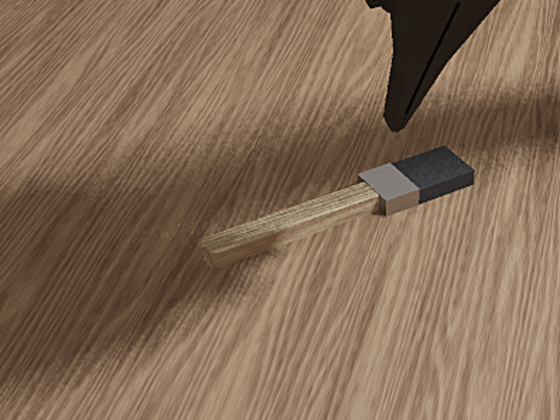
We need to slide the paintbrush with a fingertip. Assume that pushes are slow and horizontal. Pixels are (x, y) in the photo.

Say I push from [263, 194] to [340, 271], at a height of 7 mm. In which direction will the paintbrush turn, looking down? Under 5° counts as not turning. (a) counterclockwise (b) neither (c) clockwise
a
